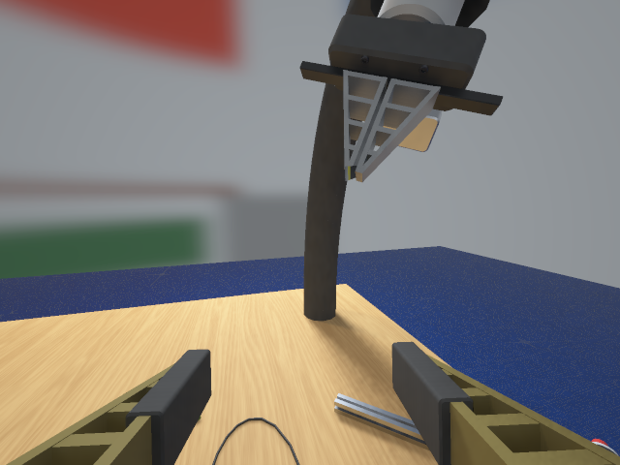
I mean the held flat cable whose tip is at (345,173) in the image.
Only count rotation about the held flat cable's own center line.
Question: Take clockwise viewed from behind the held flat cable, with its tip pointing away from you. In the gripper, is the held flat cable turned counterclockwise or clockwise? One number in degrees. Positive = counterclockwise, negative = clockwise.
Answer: -19.6
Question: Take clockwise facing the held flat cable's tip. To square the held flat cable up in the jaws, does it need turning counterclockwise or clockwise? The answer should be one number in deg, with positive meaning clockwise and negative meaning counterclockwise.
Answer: +19.6
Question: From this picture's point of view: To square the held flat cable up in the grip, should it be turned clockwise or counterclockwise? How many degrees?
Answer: clockwise, 19.6 deg
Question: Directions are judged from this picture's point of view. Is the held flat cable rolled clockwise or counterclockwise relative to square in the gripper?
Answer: counterclockwise
